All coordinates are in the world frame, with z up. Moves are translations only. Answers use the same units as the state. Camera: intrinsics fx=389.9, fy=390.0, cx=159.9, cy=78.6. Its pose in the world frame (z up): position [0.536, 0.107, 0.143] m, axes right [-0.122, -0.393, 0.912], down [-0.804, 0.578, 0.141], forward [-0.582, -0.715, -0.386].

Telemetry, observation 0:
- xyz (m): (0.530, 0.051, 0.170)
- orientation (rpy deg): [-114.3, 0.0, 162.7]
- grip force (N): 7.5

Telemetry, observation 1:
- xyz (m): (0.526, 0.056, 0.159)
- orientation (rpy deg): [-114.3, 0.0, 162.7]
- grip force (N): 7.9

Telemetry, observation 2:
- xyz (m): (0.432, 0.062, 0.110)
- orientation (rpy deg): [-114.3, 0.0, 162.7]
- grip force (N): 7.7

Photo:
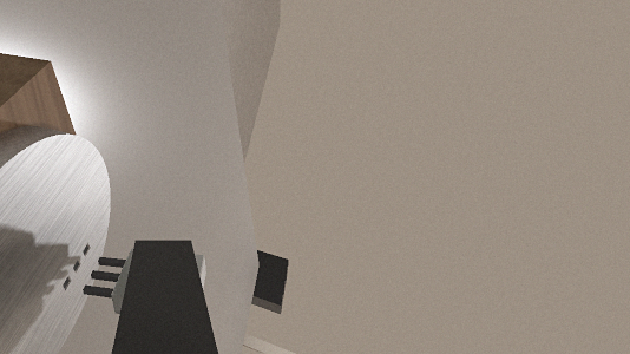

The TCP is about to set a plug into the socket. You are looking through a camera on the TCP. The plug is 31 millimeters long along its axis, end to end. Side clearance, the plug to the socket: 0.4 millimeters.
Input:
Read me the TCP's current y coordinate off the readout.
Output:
0.062
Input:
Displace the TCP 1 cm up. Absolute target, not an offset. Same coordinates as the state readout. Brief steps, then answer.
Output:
Now at (0.432, 0.062, 0.110)
Move by (0.000, 0.000, 0.010)
x: 0.432 + 0.000 = 0.432
y: 0.062 + 0.000 = 0.062
z: 0.110 + 0.010 = 0.120
Final answer: (0.432, 0.062, 0.120)
